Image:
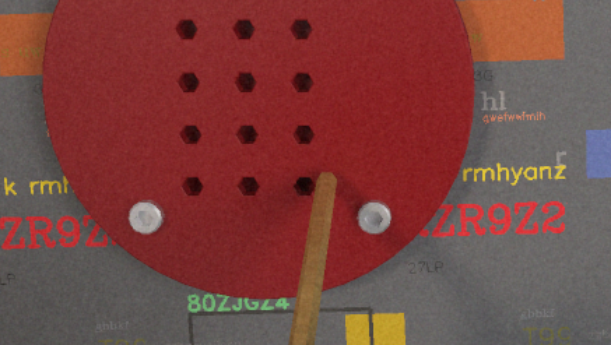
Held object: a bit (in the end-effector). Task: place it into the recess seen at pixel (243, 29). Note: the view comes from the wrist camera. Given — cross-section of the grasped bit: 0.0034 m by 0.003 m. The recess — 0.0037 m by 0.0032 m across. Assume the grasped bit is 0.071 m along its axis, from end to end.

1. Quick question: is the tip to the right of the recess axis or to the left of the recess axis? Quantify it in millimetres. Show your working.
Tip at [327, 179], recess at [243, 29]
Gap along the axis ≈ 1.9 mm
Pushed straight in, it lands at [328, 176]
Its miss has a component of 81.8 px right
Scale that way ≈ 5.85 px/mm
Offset = 81.8 / 5.85 = 14.0 mm
Answer: 14.0 mm right
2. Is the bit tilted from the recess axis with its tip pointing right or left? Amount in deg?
4 deg left
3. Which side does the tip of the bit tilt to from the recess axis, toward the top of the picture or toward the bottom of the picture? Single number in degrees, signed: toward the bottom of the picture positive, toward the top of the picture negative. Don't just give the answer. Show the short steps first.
Tip at [327, 179]
30 mm back along its center line: [309, 294]
If it were straight, that would be at [291, 241]
The difference has a component of 56.1 px toward the bottom of the picture
At about 6.87 px/mm, that's 56.1 / 6.87 = 8.2 mm
Its tail end leans asin(8.2 / 30) = 16° that way, so its tip points toward the top of the picture
Answer: -16
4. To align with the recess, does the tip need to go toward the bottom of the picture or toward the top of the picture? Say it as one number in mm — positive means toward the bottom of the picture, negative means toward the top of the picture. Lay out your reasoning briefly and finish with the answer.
Tip at [327, 179], recess at [243, 29]
Gap along the axis ≈ 1.9 mm
Pushed straight in, it lands at [328, 176]
Its miss has a component of 146.4 px toward the bottom of the picture
Scale that way ≈ 5.74 px/mm
Offset = 146.4 / 5.74 = 25.5 mm
Answer: -25.5
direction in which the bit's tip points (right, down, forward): [-0.07, -0.39, 0.92]
